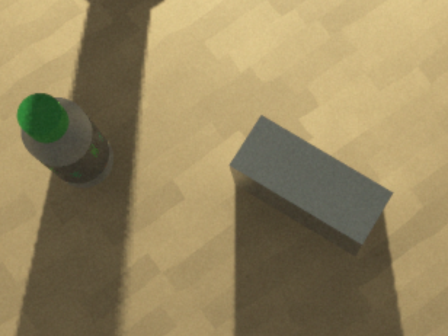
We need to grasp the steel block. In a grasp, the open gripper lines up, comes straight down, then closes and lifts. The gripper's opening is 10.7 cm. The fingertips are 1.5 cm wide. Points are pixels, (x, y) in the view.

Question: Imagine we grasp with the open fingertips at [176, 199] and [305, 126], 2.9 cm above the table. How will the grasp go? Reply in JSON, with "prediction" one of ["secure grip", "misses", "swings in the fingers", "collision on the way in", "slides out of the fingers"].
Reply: {"prediction": "slides out of the fingers"}
